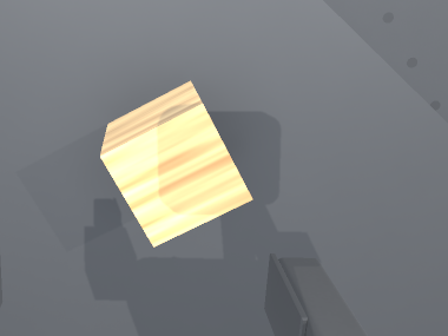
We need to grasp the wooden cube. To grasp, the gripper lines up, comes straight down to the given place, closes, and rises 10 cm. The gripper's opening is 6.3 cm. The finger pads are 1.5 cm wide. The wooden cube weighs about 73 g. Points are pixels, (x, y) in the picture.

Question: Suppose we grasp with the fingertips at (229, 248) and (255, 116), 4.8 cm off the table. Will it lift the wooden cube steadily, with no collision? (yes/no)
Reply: no
